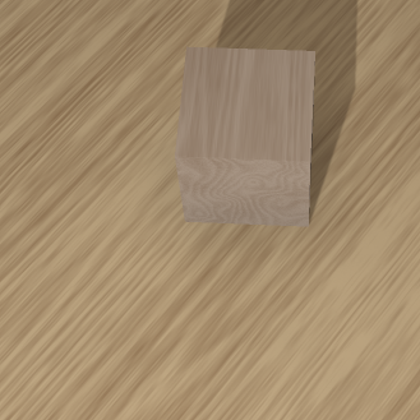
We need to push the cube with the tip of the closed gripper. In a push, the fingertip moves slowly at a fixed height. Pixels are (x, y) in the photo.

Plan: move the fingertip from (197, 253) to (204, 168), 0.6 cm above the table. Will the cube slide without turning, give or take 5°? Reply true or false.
false
